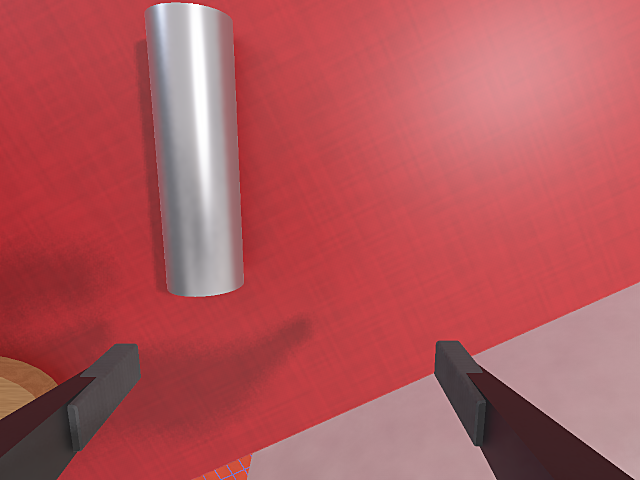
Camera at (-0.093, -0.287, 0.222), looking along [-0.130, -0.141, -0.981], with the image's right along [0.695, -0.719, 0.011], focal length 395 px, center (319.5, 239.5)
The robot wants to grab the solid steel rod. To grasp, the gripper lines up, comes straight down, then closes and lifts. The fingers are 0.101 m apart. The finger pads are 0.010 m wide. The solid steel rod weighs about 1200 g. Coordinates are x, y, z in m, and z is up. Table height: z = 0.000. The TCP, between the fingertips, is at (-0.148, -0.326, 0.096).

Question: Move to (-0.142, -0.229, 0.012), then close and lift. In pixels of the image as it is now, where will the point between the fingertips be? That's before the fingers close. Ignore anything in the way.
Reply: (169, 152)

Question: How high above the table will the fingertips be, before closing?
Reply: 0.012 m

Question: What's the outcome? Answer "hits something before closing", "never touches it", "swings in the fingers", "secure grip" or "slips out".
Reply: secure grip

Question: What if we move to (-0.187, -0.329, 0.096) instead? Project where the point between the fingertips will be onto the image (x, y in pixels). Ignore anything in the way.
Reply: (219, 437)

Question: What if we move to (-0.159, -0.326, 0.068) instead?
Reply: (273, 345)

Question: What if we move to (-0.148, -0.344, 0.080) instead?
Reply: (324, 368)

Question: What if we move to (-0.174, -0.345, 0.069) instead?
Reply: (282, 399)

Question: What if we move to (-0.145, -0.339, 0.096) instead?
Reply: (322, 379)

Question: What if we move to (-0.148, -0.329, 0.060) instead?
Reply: (298, 323)
